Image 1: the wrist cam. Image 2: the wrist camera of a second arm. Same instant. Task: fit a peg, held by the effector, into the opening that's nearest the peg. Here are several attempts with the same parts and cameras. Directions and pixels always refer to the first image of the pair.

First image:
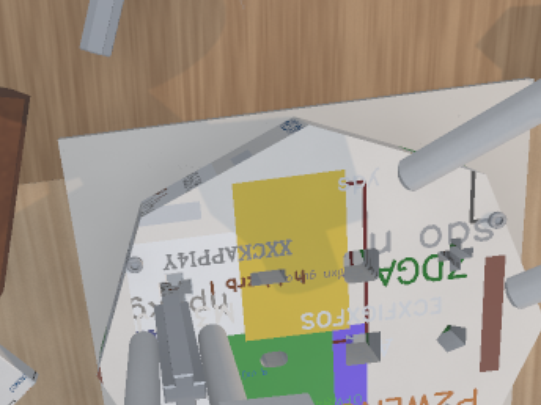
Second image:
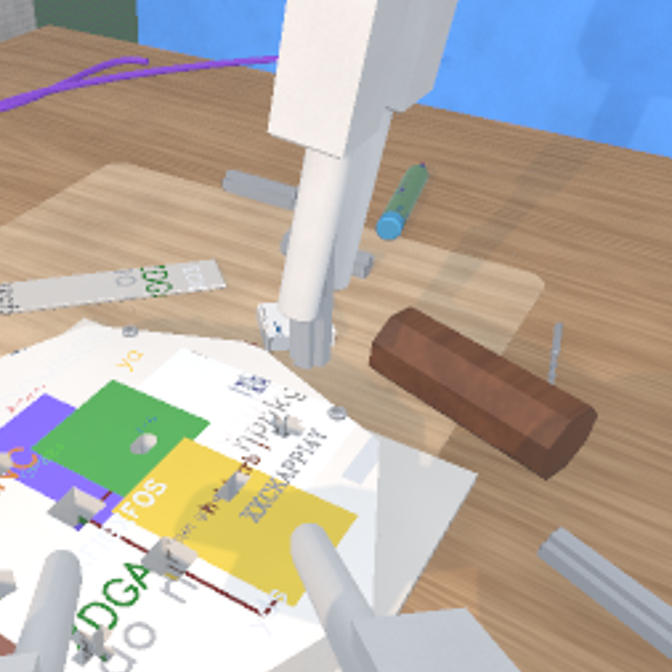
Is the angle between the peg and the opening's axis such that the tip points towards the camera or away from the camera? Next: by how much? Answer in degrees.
towards, 4 degrees
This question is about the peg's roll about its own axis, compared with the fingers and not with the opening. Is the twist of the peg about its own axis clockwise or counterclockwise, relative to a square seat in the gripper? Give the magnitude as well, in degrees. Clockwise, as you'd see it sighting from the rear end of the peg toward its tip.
0 degrees
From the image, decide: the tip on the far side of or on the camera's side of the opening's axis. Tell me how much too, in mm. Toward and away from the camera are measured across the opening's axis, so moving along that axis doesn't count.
camera's side, 4.5 mm
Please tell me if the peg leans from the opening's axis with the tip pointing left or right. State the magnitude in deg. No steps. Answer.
left, 2 degrees
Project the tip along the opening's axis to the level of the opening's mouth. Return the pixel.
x=168, y=278

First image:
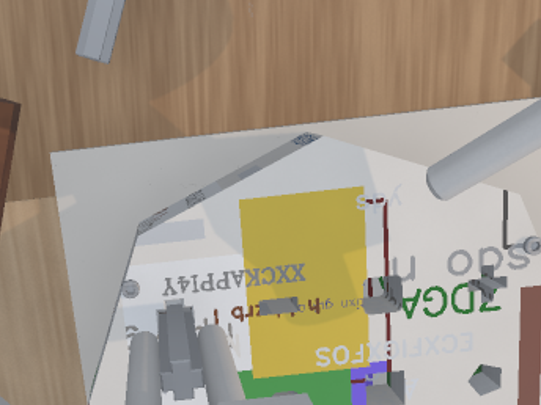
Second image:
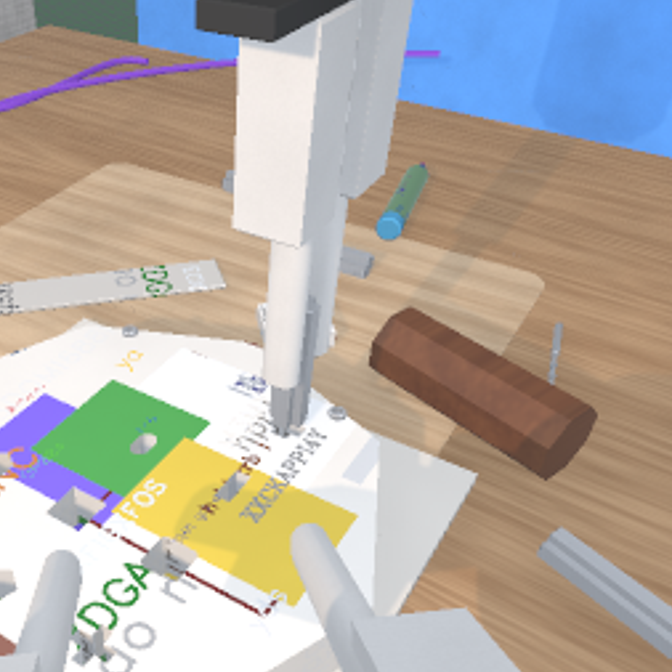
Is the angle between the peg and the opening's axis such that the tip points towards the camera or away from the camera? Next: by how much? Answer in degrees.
0 degrees
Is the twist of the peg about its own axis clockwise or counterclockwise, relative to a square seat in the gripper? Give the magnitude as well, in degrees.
0 degrees
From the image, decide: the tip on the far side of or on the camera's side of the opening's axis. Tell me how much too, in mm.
0.0 mm
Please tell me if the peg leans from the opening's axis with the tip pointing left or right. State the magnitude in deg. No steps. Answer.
0 degrees
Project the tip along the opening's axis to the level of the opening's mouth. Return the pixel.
x=175, y=317

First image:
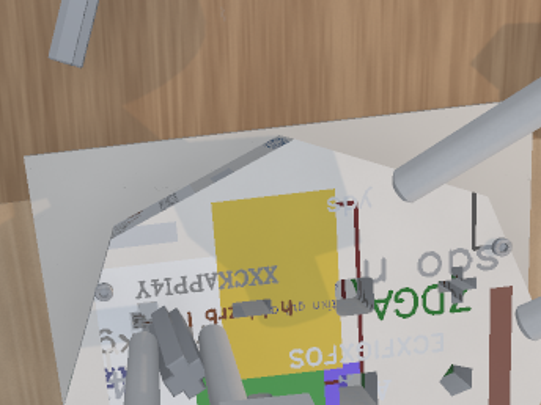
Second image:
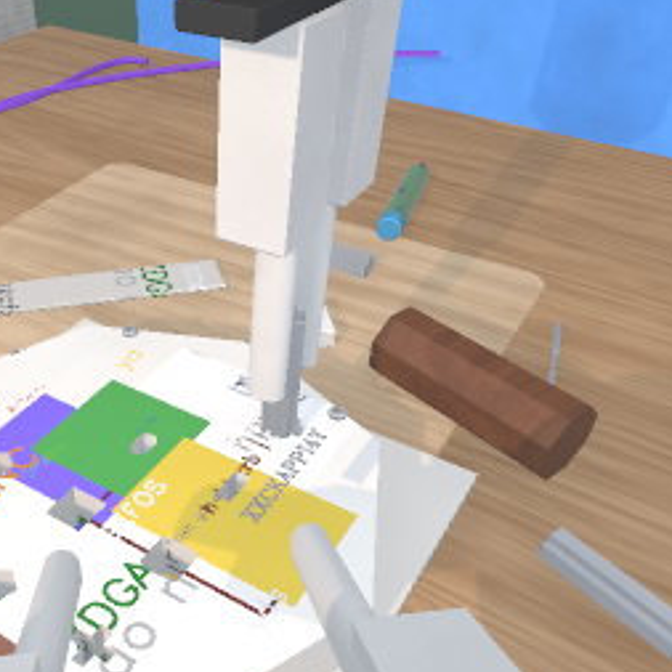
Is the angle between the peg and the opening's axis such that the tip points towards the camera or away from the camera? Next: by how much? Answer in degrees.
away, 1 degree
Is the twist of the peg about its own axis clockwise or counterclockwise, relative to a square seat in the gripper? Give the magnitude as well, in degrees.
counterclockwise, 27 degrees
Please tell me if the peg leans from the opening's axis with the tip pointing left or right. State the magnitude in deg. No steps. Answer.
left, 4 degrees
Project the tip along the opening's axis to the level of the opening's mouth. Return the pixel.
x=166, y=319

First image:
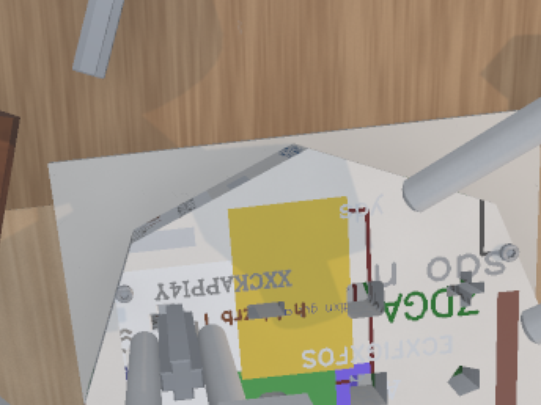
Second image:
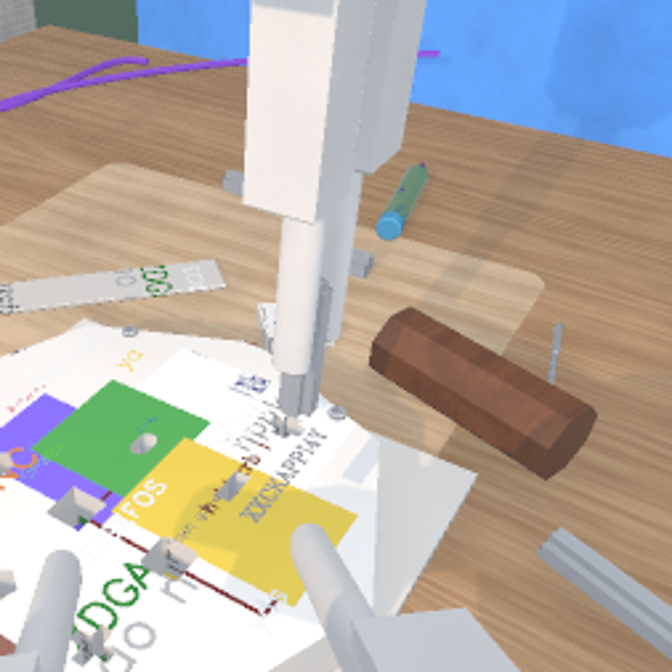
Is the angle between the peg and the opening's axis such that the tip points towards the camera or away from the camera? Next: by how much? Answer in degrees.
0 degrees
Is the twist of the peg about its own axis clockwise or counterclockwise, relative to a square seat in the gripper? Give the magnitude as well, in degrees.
0 degrees
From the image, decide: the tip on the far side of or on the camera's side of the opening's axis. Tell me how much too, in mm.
camera's side, 4.4 mm
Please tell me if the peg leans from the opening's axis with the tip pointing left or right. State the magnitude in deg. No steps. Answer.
0 degrees
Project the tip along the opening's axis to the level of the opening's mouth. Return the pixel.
x=174, y=308

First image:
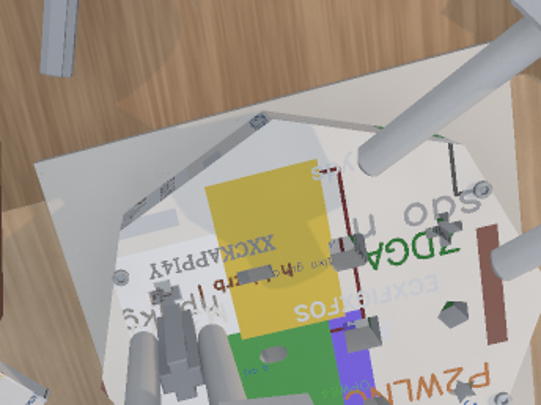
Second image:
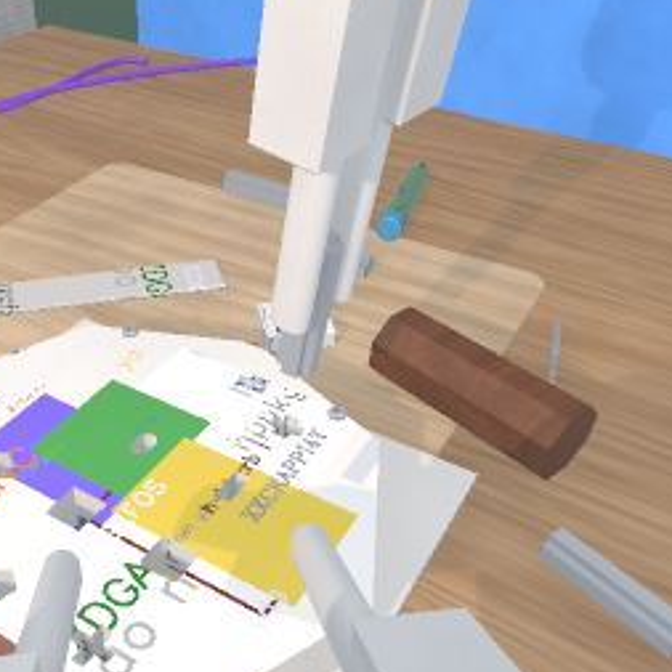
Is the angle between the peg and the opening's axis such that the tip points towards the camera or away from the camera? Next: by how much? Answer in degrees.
away, 6 degrees
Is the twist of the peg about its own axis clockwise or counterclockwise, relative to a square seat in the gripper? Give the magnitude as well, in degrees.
counterclockwise, 9 degrees
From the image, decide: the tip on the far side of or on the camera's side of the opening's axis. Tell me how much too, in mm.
camera's side, 4.3 mm
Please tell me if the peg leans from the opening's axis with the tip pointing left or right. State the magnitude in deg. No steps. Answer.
left, 1 degree
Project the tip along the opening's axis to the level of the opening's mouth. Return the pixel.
x=174, y=285
